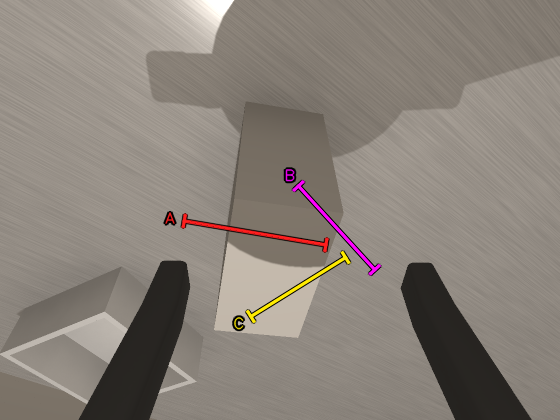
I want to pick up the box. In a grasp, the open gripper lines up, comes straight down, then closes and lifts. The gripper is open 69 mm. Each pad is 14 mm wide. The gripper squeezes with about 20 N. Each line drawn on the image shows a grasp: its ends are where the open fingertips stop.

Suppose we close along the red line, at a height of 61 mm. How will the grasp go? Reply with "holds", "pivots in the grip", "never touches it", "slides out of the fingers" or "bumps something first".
holds
